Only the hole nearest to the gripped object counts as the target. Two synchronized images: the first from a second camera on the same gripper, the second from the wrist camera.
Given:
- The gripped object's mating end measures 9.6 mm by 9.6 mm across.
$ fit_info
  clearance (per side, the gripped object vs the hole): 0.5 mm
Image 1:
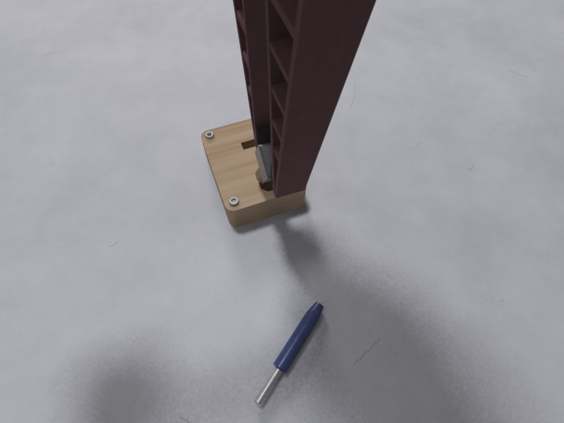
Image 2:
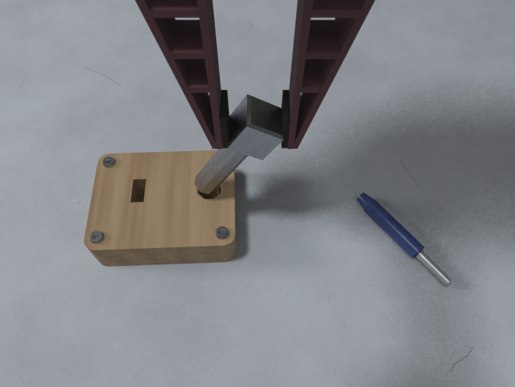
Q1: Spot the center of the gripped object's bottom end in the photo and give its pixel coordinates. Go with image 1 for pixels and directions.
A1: [264, 174]
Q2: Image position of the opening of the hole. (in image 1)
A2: [268, 182]
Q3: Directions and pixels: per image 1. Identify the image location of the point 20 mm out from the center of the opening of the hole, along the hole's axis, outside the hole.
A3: [267, 160]
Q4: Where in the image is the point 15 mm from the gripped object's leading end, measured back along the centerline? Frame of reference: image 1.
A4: [267, 170]
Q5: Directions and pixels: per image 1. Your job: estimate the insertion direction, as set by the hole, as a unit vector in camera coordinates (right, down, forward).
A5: [0.00, 0.50, 0.86]
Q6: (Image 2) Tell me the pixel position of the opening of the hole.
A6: [209, 188]
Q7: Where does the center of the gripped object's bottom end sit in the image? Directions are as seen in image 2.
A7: [205, 183]
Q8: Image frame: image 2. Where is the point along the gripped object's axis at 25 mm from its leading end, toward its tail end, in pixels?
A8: [231, 154]
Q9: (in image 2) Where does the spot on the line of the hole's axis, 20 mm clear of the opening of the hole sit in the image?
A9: [205, 163]
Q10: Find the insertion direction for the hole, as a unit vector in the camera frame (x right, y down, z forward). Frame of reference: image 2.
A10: [0.00, 0.50, 0.86]
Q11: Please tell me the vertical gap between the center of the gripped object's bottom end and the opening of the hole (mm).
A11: 7 mm
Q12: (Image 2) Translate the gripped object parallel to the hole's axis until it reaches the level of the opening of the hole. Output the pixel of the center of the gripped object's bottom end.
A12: [206, 192]
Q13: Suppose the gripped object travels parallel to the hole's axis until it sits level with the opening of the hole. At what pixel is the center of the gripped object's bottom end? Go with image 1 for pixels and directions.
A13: [264, 182]
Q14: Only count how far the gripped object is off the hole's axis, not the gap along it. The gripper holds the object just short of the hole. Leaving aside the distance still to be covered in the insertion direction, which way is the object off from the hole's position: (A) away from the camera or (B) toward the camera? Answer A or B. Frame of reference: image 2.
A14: B
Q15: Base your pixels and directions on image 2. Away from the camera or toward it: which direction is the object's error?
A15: Toward the camera.
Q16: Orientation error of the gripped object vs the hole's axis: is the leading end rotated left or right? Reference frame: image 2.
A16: left
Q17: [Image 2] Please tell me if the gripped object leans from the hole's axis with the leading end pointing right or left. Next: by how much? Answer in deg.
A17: left, 29.6 degrees
